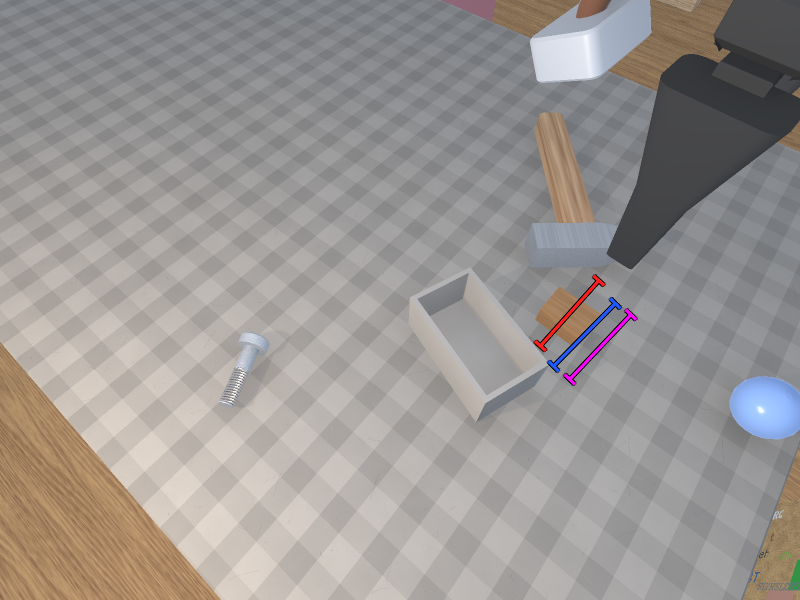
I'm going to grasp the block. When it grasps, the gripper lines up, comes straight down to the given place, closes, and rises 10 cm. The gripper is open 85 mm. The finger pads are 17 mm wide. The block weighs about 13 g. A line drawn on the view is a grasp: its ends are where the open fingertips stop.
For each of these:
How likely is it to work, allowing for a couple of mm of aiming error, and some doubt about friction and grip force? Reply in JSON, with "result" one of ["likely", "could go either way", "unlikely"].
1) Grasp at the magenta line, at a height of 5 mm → {"result": "unlikely"}
